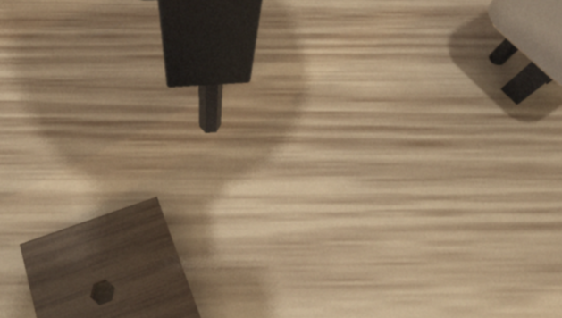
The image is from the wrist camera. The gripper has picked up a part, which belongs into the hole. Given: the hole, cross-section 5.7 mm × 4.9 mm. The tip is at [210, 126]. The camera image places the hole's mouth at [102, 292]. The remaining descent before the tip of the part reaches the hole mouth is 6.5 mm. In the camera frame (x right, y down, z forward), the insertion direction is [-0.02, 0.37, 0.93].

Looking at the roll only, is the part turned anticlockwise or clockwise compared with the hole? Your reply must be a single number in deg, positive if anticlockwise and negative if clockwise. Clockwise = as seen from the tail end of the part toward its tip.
-16
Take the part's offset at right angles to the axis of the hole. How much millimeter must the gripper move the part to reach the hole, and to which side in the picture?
33.1 mm to the left
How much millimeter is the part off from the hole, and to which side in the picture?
33.1 mm to the right
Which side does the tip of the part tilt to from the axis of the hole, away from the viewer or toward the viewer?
toward
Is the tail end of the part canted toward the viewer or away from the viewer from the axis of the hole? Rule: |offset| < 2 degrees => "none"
away
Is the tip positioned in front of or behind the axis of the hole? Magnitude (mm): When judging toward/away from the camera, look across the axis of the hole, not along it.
behind, 30.4 mm
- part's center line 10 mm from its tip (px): [210, 97]
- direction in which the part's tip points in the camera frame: [0.00, 0.54, 0.84]
